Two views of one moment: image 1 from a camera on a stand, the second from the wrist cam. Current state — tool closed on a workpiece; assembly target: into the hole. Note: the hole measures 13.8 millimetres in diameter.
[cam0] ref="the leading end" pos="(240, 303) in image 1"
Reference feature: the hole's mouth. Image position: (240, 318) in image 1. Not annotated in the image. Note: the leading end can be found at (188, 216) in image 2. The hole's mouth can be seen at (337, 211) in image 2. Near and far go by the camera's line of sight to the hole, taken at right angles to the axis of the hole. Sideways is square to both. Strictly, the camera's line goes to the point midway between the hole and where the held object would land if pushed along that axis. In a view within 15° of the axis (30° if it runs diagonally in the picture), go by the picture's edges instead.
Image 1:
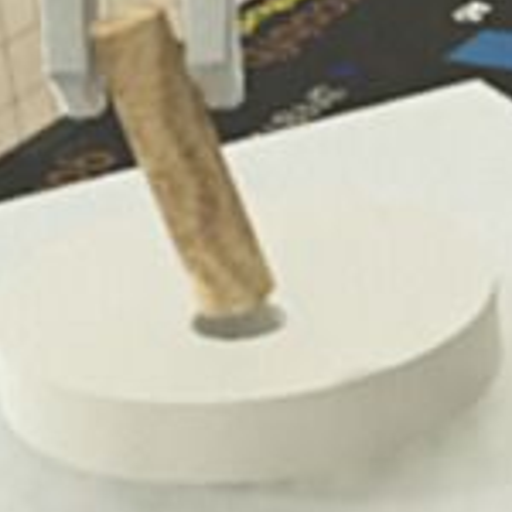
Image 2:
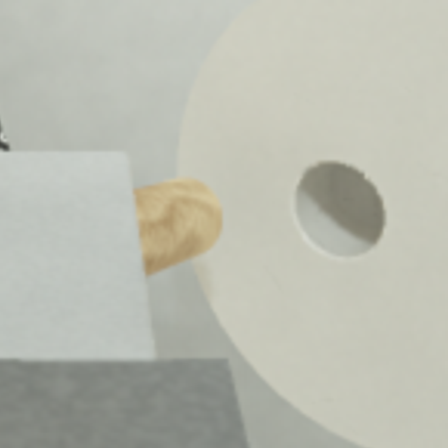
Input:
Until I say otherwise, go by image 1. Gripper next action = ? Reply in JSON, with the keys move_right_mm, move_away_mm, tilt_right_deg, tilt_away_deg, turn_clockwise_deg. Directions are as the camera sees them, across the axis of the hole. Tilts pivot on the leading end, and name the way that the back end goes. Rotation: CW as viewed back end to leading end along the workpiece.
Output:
{"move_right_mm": -0.3, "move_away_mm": 17.3, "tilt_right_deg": 14, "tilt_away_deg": -10, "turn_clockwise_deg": 0}
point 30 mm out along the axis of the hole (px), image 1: (212, 120)
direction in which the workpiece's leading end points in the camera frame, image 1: [0.28, 0.86, 0.43]
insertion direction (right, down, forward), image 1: [0.01, 0.84, 0.54]
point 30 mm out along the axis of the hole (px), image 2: (211, 303)
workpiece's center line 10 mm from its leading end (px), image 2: (154, 227)
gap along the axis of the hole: 10.2 mm
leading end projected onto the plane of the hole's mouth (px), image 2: (229, 191)
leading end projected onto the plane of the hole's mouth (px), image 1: (250, 370)
